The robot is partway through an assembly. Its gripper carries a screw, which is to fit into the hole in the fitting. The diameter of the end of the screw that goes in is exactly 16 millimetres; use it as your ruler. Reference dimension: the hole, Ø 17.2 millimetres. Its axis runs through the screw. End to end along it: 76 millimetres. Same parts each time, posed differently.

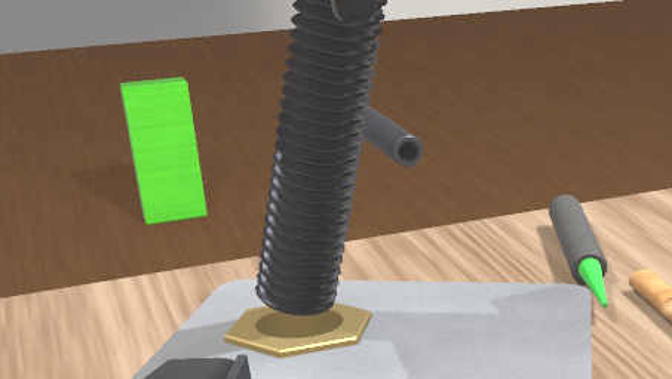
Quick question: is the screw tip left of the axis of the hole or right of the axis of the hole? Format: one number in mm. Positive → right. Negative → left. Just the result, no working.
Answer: -0.3

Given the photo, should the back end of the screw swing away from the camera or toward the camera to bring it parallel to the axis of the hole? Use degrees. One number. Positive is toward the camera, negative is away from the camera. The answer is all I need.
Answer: -10
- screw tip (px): (295, 297)

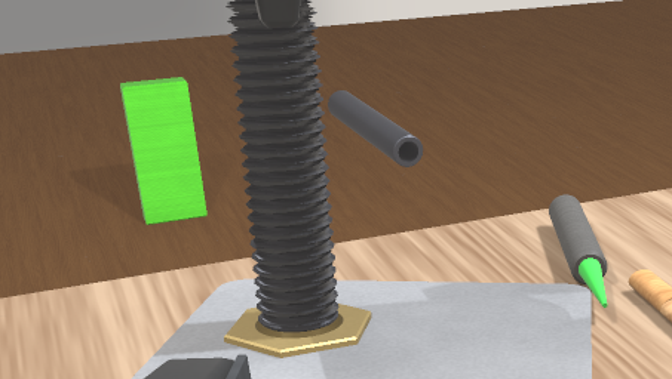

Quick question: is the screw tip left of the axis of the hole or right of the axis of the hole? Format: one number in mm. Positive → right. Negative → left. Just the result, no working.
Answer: 0.0

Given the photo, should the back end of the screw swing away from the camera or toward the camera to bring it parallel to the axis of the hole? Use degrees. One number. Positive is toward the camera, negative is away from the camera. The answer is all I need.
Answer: 0
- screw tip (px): (299, 319)

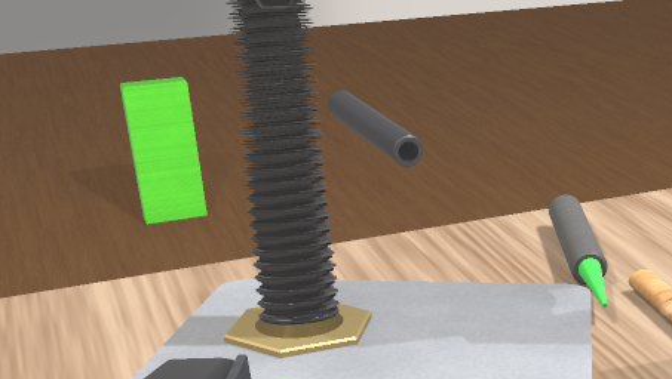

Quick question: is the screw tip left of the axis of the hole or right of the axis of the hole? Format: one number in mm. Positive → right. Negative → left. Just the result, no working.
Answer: 0.2

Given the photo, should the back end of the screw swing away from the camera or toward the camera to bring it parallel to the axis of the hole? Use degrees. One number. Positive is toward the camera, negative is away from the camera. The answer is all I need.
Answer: 8
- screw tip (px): (299, 316)

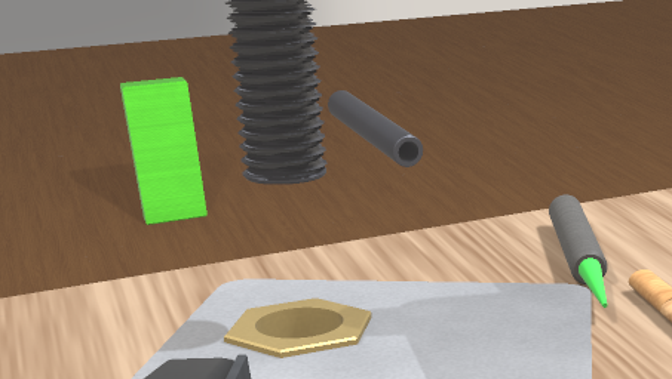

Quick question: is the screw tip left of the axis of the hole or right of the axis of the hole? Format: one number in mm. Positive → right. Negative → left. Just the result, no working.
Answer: -0.2

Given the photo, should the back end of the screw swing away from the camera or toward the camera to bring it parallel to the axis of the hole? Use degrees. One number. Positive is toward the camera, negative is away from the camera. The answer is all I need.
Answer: 0
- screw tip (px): (285, 175)

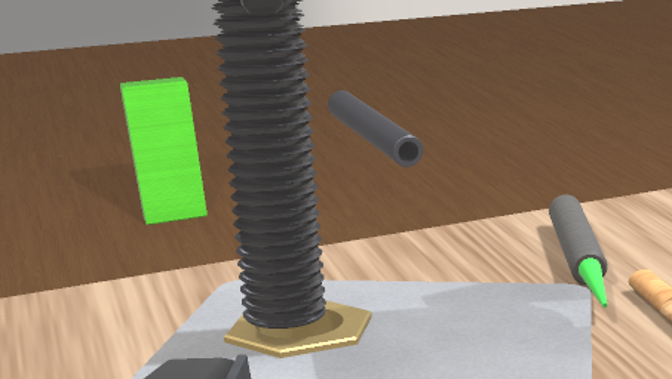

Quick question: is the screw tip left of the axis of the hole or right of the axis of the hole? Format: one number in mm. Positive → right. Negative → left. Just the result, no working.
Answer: -2.6

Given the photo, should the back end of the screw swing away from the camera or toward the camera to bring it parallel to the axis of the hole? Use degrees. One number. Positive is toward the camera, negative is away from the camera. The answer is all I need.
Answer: 0
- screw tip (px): (285, 315)

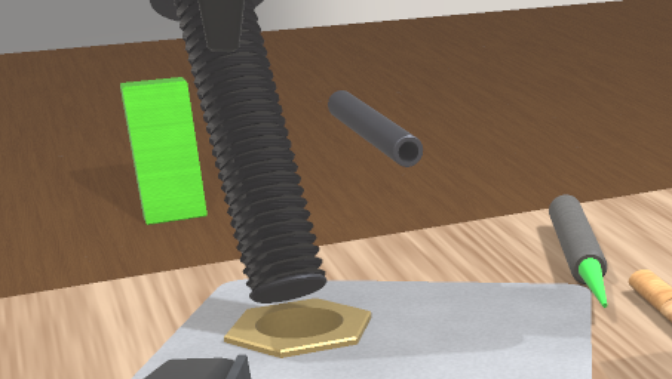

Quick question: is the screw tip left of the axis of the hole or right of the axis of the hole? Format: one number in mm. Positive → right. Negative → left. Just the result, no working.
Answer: -1.4

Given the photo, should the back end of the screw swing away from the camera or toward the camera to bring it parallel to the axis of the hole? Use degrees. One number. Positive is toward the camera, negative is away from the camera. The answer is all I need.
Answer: 33
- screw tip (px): (289, 291)

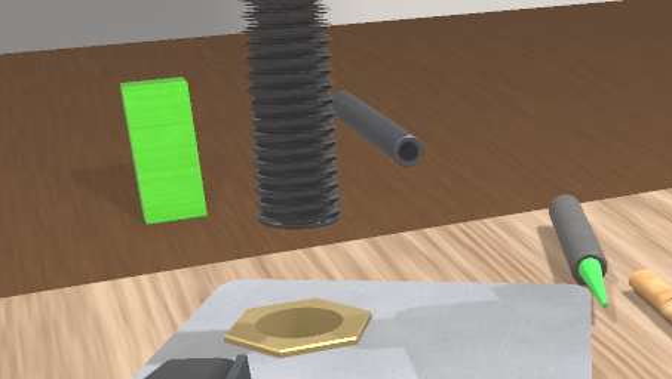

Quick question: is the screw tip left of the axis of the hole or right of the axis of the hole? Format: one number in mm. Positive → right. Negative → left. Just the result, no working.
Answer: 1.7

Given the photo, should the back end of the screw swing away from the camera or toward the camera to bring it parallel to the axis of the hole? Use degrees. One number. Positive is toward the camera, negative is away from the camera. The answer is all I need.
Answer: 3
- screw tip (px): (299, 220)

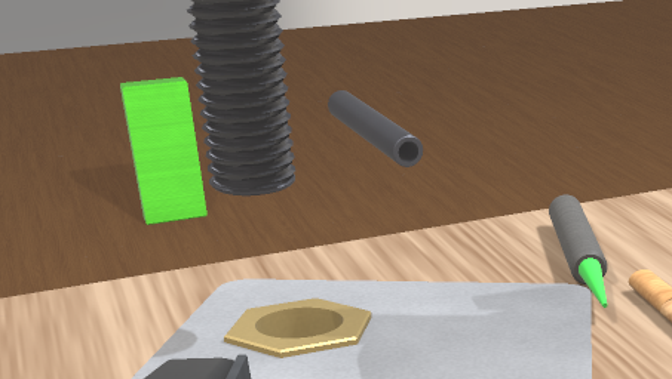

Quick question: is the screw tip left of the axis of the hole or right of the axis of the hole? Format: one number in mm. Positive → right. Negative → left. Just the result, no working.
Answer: -6.1

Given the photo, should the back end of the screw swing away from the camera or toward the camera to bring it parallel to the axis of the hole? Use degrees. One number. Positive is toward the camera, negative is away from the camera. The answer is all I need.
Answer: -5
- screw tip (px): (253, 182)
